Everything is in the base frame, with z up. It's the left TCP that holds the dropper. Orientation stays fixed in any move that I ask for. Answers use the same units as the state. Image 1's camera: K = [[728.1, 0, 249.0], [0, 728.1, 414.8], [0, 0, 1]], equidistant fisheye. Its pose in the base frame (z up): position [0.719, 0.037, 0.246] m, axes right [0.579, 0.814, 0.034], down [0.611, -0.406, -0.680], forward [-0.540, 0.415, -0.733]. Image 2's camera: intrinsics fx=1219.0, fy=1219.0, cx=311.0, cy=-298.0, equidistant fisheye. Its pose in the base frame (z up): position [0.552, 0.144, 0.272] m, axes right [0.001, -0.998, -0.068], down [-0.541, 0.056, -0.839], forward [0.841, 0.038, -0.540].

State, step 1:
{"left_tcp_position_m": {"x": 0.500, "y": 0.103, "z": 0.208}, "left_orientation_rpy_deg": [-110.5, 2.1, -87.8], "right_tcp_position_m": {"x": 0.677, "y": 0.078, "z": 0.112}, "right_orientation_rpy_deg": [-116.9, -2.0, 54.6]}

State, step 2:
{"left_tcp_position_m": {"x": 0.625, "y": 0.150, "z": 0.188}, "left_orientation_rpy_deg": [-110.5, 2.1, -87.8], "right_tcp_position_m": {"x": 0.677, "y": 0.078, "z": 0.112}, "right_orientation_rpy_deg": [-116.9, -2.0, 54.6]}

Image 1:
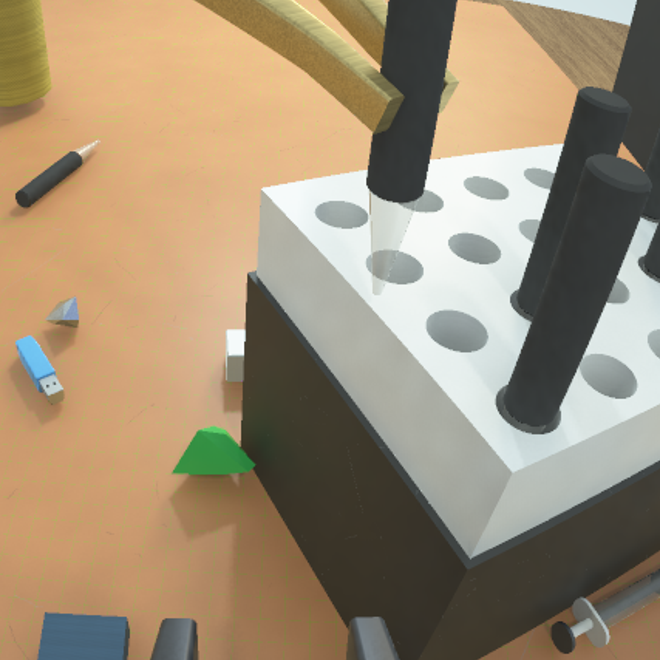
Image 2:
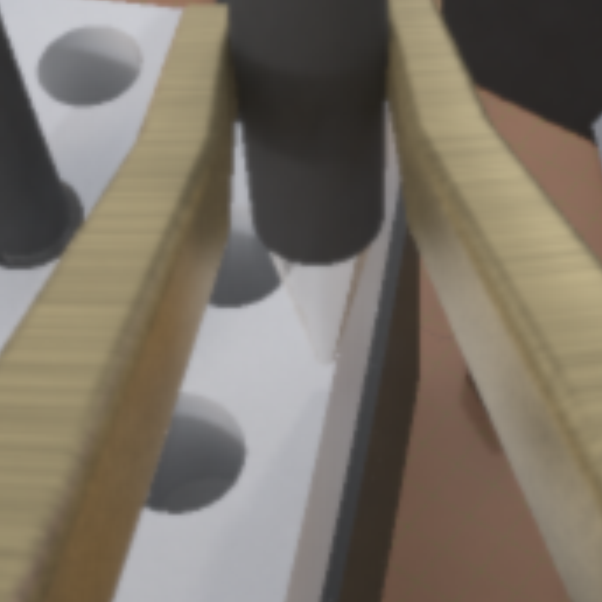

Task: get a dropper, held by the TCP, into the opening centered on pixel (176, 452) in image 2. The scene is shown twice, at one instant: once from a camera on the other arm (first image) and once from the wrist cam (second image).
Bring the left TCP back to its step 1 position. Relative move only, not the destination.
{"x": -0.125, "y": -0.047, "z": 0.020}

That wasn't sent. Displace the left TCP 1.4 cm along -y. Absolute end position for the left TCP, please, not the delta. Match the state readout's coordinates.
{"x": 0.625, "y": 0.136, "z": 0.188}
